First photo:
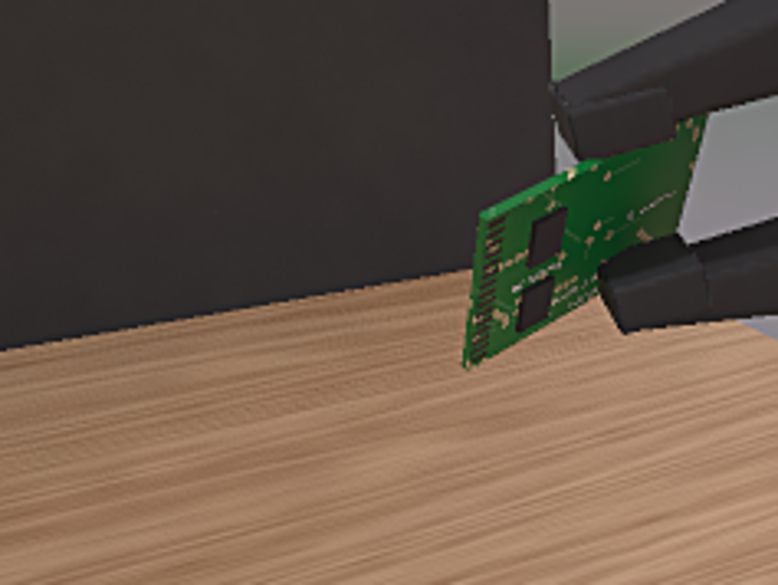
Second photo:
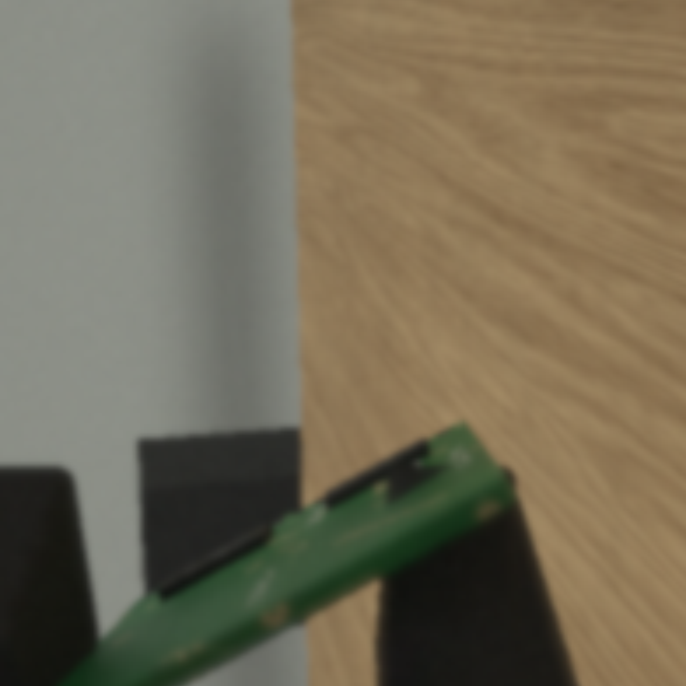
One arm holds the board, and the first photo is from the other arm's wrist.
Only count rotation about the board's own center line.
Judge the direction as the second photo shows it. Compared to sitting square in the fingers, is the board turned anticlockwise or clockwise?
anticlockwise
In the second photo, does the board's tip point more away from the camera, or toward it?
away
